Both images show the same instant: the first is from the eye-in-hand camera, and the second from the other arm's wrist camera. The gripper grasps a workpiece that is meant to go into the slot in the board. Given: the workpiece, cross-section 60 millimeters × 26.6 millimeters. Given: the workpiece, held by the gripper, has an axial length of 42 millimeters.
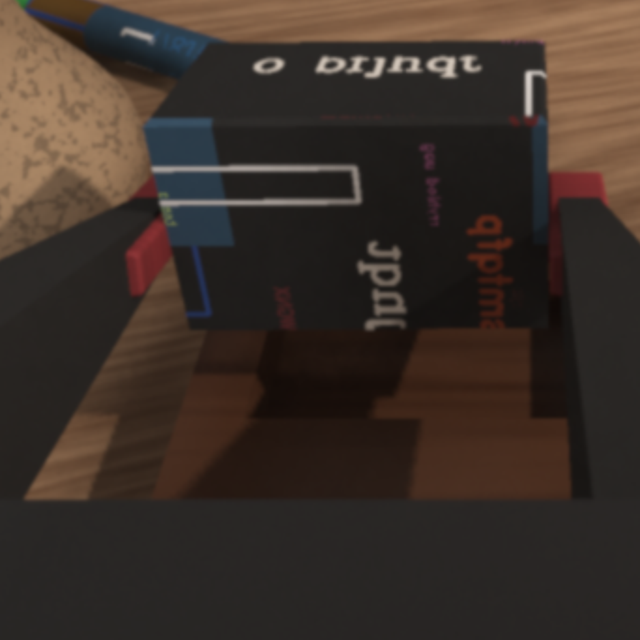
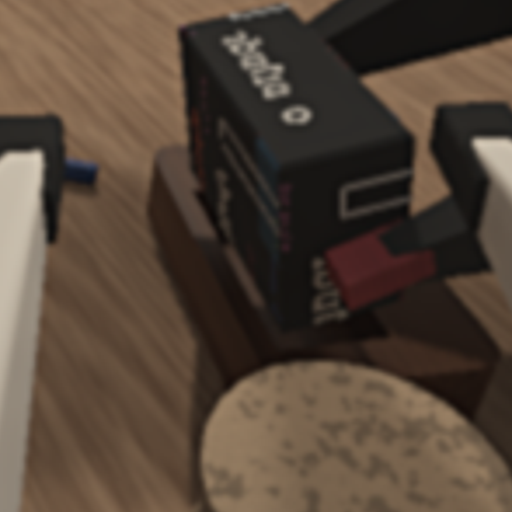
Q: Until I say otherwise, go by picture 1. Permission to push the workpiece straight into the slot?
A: Not yet. Tilt the workpiece's upper end 3 degrees to the left and 13 degrees toward the viewer, pivoting on its bottom. Move the workpiece 5.8 mm to the right and 7.0 mm toward the viewer. Then push it straight in.

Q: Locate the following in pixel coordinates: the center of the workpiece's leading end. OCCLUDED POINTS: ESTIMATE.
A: (382, 276)

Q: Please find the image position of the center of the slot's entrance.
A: (425, 344)

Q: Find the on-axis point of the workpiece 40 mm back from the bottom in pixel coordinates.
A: (362, 85)

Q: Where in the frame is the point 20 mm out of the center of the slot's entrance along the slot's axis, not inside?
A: (417, 282)

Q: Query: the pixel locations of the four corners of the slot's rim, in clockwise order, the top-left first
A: (280, 280), (584, 280), (592, 418), (243, 418)

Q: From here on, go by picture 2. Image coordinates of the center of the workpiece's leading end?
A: (286, 231)

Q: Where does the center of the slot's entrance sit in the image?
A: (282, 257)

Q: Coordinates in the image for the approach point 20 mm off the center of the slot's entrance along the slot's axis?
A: (299, 189)

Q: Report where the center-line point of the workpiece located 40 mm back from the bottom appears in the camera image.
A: (282, 79)

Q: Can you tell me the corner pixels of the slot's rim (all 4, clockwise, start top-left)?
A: (191, 190), (286, 186), (392, 338), (278, 349)

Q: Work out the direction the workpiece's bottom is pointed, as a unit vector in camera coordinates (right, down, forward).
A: [0.10, 0.82, 0.57]

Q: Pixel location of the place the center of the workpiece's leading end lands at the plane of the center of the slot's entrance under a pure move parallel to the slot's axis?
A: (274, 278)

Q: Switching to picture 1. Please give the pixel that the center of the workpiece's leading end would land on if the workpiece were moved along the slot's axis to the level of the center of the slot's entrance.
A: (389, 318)

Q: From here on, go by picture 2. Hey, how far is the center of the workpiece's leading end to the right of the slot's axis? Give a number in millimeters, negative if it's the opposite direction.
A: -0.7

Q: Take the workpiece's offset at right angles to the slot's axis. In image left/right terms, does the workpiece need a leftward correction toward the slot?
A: No
